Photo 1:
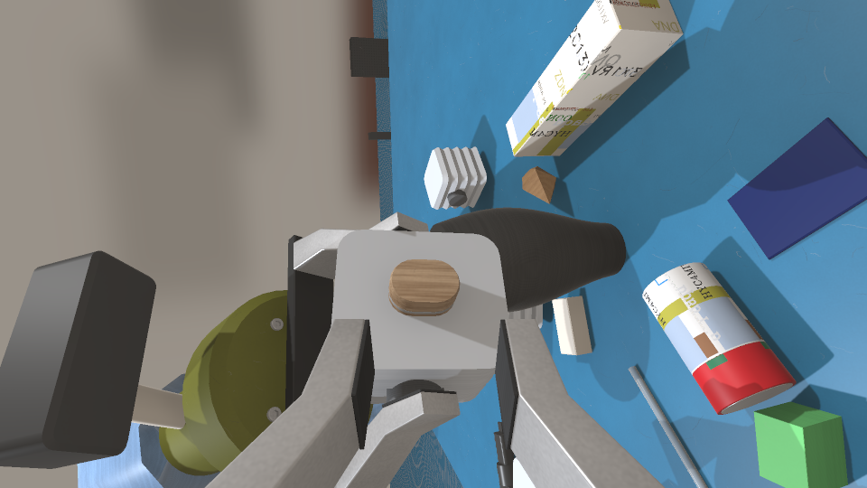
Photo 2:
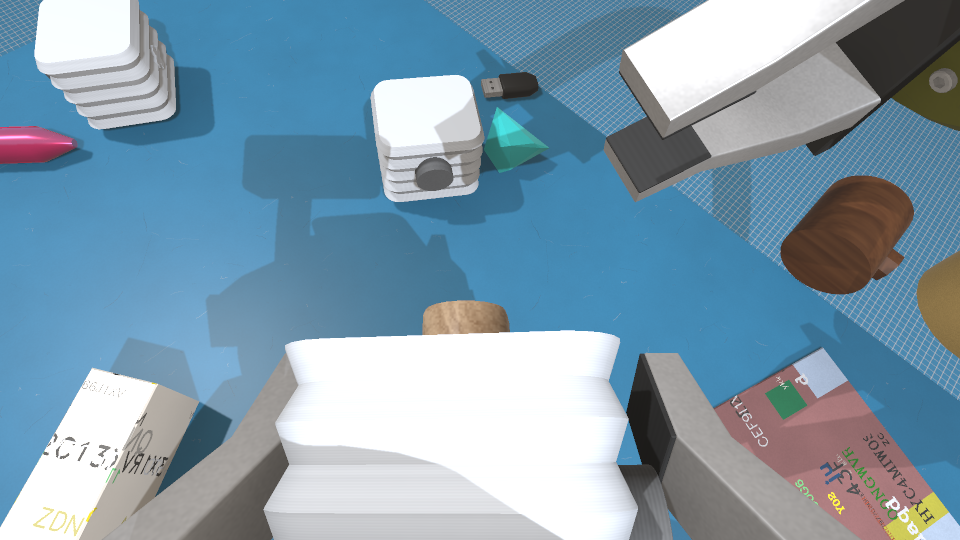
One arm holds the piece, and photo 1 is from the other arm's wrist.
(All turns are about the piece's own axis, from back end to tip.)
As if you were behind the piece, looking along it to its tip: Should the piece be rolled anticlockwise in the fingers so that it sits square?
no

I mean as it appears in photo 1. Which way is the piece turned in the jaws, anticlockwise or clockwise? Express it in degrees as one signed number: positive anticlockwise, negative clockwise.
-6.2

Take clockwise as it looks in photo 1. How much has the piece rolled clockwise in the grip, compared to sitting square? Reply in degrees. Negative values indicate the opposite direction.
6.2
